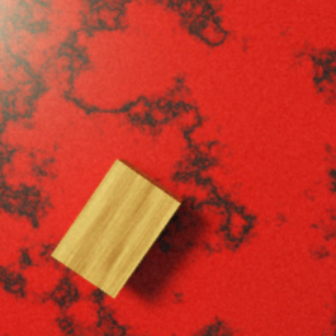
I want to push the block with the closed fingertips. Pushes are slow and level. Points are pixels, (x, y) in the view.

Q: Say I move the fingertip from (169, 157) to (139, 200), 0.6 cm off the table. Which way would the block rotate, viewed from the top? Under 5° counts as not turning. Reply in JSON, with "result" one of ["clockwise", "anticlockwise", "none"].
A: {"result": "none"}
